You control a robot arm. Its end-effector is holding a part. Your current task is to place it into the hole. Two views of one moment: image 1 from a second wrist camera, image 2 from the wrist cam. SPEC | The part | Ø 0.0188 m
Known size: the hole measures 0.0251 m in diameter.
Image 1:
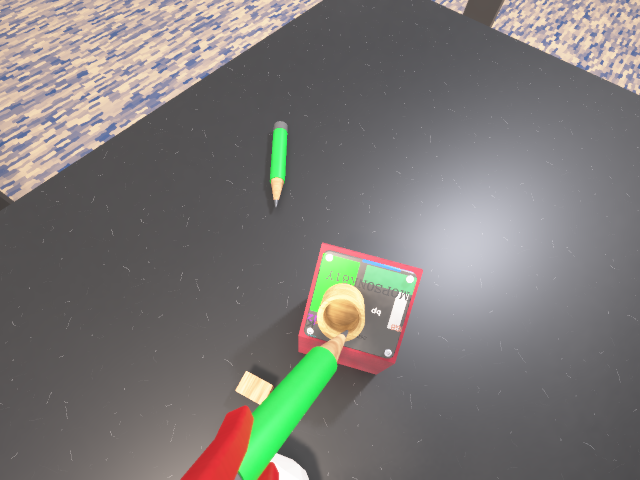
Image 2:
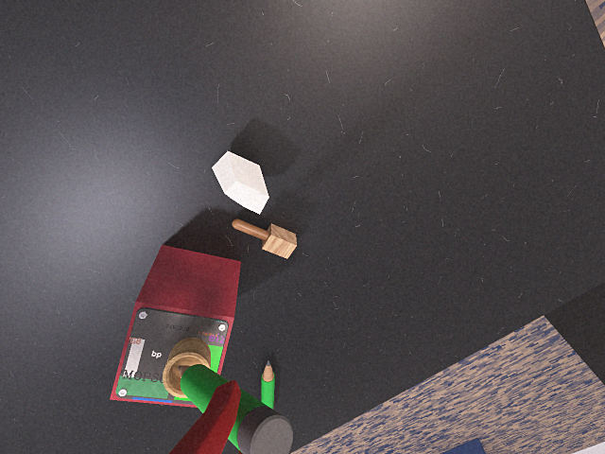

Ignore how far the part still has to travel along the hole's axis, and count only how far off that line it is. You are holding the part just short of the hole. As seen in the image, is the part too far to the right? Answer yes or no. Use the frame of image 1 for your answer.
Yes
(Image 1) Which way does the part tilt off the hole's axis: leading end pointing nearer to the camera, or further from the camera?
Nearer
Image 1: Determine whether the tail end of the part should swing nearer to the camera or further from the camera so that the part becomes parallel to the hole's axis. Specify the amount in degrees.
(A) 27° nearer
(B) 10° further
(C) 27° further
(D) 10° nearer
D
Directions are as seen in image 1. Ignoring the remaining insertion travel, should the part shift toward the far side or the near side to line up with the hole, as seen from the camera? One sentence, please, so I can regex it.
It should shift toward the near side.
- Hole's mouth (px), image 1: (340, 318)
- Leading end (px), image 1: (347, 331)
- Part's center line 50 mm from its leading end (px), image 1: (312, 373)
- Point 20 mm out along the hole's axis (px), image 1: (339, 330)
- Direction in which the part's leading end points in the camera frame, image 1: [0.45, -0.24, 0.86]
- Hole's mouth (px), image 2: (186, 375)
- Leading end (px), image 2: (179, 366)
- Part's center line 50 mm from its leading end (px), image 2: (202, 385)
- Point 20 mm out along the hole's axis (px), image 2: (184, 388)
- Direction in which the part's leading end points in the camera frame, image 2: [-0.58, 0.14, 0.80]
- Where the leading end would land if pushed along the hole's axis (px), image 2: (180, 365)
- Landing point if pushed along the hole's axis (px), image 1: (347, 329)
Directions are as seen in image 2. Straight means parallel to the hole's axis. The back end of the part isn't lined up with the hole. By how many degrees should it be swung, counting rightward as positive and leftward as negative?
-18°
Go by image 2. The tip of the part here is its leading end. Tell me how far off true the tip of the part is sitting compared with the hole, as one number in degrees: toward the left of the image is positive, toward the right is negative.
18°
